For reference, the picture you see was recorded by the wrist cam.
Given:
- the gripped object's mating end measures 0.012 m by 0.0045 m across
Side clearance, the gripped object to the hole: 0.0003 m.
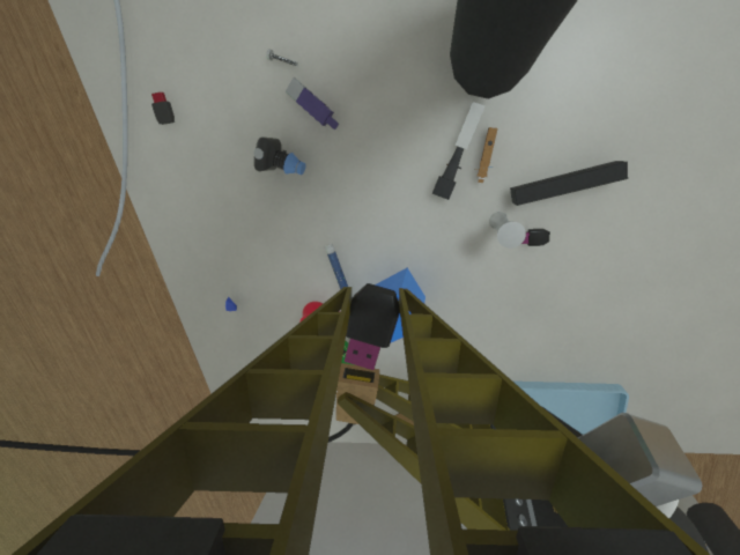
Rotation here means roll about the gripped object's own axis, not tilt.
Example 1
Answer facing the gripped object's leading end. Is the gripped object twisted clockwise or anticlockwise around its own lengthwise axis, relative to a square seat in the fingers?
Anticlockwise
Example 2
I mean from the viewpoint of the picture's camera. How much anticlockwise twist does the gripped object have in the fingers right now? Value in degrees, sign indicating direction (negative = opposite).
-7
